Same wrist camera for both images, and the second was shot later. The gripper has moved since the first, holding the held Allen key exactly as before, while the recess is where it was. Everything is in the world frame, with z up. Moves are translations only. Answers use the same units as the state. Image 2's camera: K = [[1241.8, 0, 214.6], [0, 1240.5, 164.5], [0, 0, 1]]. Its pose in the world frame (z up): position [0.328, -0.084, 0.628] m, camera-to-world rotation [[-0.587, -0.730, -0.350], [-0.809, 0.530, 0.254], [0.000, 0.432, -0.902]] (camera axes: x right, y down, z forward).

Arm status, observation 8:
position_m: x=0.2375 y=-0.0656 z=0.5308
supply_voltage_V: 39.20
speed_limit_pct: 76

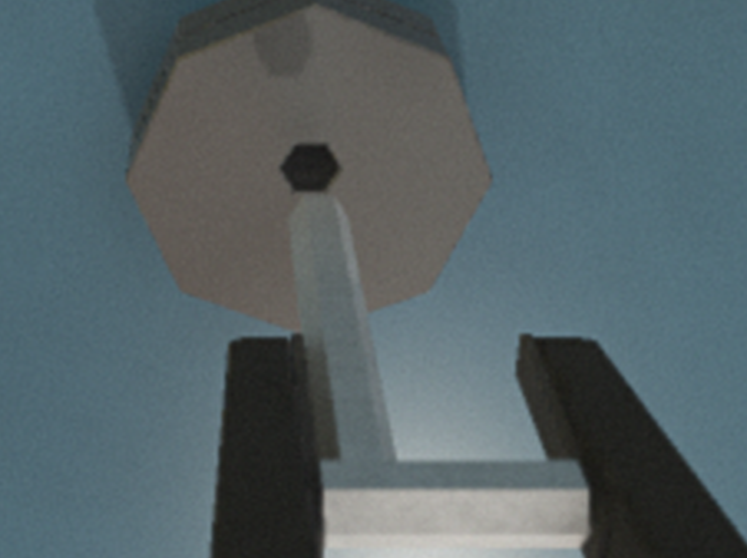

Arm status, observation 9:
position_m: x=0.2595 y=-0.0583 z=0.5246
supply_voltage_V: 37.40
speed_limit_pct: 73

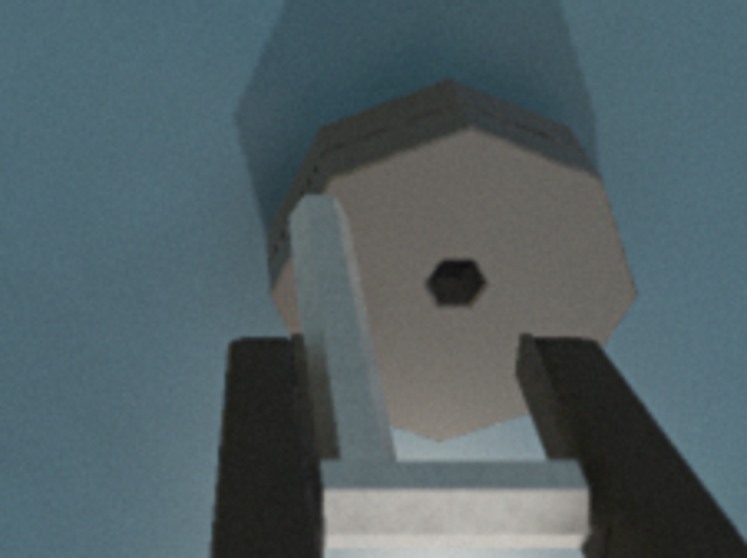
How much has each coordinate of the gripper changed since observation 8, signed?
x=0.0220 y=0.0073 z=-0.0062
